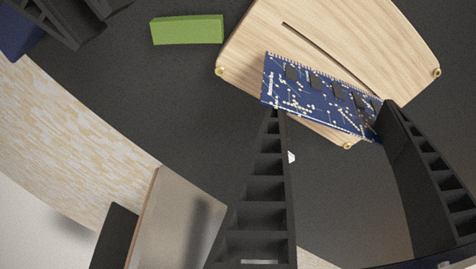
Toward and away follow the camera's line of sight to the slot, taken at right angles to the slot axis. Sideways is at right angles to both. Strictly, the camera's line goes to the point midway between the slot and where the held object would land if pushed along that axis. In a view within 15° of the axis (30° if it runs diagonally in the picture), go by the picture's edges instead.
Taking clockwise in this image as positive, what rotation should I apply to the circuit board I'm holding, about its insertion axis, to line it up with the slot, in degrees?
+15°
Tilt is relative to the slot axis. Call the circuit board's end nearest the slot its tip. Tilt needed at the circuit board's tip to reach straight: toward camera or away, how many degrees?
Toward, 2°
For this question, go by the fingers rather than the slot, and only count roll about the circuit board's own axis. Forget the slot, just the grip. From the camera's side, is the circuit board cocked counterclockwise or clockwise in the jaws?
clockwise
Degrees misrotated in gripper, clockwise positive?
+18°
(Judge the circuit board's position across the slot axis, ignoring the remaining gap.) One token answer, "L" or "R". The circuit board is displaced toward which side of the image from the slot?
L
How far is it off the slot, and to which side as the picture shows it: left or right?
6.0 mm to the left
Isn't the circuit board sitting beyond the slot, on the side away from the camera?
Yes
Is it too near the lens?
No
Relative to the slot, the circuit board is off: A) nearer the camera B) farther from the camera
B
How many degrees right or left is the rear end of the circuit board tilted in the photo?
2° left.
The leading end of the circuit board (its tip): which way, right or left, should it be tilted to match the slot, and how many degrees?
Left, 2°
